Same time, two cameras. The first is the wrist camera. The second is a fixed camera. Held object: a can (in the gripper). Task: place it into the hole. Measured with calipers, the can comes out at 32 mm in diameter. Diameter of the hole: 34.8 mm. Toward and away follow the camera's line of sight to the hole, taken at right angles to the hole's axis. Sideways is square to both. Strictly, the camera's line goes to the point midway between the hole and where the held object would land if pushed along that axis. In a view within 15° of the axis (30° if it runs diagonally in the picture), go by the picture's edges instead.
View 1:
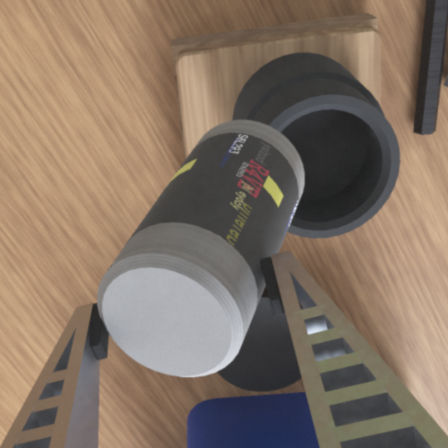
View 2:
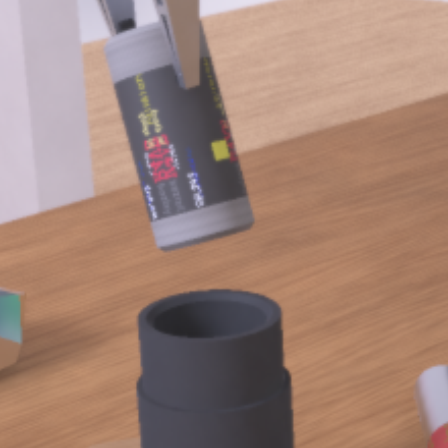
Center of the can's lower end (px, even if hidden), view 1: (247, 172)
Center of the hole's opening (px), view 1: (324, 170)
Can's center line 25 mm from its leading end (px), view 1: (223, 217)
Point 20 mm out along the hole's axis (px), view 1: (337, 193)
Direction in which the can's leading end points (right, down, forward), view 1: [0.33, -0.60, 0.73]
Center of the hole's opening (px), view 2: (209, 314)
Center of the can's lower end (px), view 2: (207, 240)
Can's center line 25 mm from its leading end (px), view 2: (187, 164)
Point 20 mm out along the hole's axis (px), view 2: (205, 252)
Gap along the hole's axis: 15.6 mm
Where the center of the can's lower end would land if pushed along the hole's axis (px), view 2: (210, 286)
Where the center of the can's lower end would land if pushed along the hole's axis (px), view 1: (243, 155)
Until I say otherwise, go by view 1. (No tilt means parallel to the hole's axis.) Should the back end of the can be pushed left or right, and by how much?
Right, 20°
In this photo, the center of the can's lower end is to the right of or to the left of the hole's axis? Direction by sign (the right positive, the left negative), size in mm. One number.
-20.0
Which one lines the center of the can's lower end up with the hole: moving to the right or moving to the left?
Right
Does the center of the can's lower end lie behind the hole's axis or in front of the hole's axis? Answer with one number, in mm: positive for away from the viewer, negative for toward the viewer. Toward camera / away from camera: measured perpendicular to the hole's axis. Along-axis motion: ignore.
-14.4
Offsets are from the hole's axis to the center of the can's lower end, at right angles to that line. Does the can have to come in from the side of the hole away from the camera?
No
